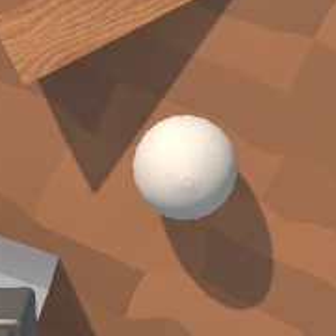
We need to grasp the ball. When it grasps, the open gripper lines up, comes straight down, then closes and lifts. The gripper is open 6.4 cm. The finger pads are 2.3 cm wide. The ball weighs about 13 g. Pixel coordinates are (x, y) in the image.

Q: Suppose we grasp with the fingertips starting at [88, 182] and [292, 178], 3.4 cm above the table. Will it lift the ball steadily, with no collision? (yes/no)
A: no
